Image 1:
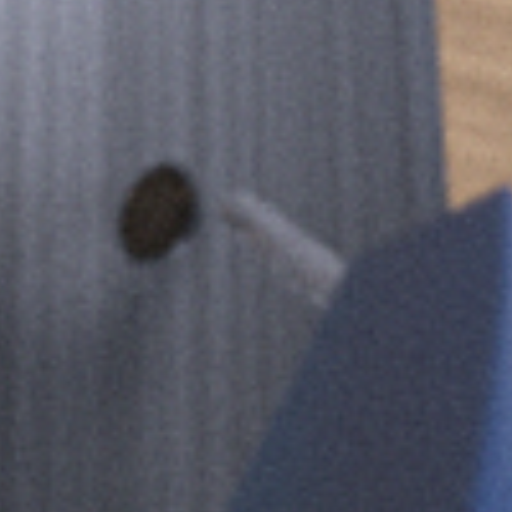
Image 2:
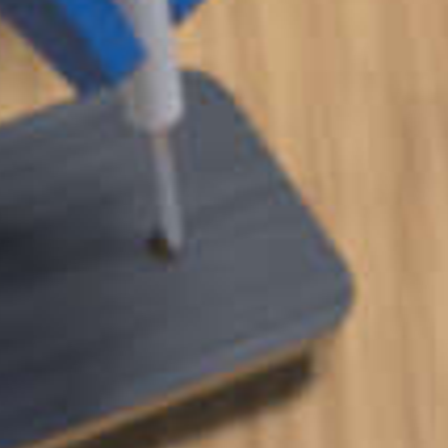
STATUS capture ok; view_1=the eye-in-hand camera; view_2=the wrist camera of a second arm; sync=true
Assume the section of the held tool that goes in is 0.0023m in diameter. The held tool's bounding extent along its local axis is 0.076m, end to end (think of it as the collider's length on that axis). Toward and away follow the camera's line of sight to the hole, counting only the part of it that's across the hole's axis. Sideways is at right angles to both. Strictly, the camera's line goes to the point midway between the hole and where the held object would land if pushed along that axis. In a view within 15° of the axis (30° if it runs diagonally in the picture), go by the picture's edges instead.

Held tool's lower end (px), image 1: (220, 198)
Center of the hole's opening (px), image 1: (160, 214)
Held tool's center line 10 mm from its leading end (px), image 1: (277, 242)
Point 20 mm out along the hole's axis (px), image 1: (319, 250)
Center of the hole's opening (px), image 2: (163, 244)
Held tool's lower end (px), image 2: (176, 252)
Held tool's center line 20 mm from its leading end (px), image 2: (160, 150)
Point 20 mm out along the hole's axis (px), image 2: (171, 151)
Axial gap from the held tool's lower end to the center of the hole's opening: 2 mm
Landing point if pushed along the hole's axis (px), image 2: (175, 260)
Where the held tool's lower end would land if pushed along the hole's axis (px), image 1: (206, 196)
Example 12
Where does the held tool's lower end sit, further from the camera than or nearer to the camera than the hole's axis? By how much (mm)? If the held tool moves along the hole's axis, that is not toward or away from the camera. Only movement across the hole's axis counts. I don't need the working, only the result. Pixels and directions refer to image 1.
Further, 3 mm
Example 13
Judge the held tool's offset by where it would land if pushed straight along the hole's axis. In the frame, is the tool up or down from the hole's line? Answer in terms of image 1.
It's up from the line in the frame.
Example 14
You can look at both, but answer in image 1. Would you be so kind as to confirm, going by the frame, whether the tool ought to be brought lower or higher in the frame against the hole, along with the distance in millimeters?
Lower, 2 mm
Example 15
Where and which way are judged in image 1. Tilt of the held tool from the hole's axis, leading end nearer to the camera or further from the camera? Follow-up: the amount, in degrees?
Further, 5°
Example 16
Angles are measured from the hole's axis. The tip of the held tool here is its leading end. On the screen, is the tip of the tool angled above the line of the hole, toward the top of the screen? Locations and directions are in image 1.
Yes
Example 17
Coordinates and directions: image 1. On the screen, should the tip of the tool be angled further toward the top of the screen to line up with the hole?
No
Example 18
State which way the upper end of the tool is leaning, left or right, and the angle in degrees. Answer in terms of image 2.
Left, 10 degrees
